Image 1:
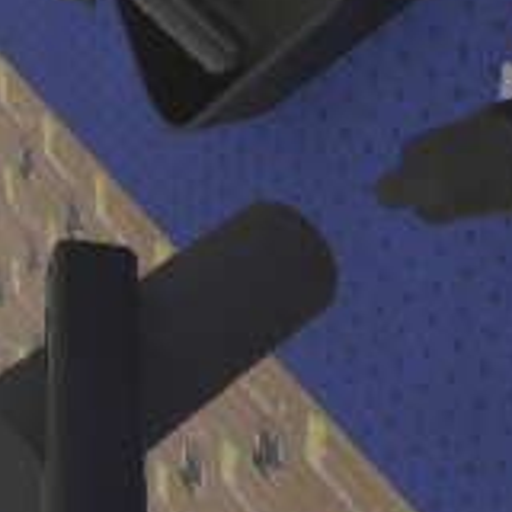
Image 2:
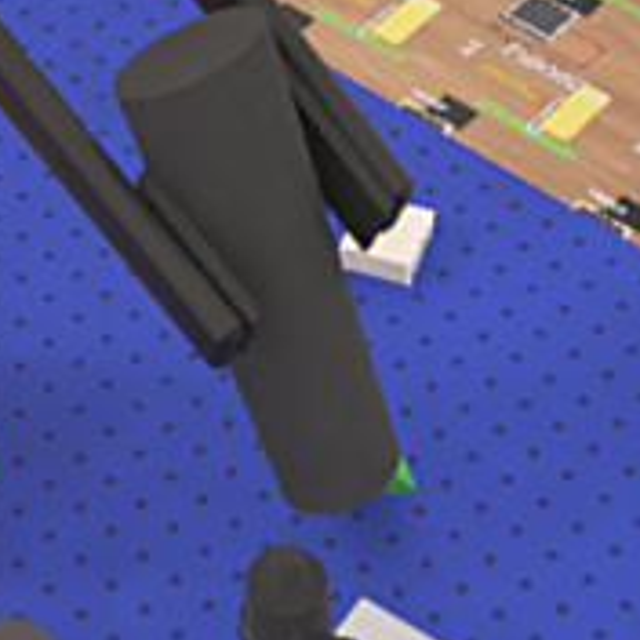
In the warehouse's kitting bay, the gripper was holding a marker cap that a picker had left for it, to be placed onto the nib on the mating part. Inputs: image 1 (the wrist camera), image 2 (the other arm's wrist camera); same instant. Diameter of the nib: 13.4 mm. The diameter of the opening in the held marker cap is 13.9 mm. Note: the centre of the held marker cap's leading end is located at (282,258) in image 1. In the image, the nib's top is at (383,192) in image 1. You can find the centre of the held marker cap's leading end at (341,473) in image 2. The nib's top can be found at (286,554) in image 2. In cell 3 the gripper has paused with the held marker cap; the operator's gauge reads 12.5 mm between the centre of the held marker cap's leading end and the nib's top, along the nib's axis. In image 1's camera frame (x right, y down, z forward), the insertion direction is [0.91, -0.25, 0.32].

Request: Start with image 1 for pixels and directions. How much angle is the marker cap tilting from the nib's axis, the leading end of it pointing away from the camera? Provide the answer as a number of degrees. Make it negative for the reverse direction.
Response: 20
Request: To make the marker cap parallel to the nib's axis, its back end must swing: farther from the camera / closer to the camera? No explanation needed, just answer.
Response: Farther
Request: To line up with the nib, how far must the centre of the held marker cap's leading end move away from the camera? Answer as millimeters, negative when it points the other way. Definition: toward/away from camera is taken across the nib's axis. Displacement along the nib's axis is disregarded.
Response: -7.1
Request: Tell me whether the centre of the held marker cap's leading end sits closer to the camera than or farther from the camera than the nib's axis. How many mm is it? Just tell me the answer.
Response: Farther, 7.1 mm
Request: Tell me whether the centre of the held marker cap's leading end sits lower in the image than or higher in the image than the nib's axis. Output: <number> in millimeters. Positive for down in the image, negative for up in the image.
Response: 4.4
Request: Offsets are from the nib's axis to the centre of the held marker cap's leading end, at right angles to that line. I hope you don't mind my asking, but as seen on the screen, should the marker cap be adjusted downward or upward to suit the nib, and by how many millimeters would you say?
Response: Upward, 4.4 mm
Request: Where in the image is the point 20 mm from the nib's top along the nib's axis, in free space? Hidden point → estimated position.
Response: (243,232)
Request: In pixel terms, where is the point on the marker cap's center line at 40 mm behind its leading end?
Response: (73,414)
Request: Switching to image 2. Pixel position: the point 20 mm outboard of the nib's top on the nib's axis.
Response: (286,462)
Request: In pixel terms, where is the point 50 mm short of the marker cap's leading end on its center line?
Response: (196,74)
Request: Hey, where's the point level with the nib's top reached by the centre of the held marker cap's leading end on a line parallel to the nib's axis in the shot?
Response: (337,530)
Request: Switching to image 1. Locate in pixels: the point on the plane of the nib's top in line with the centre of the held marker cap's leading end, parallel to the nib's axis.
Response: (366,233)
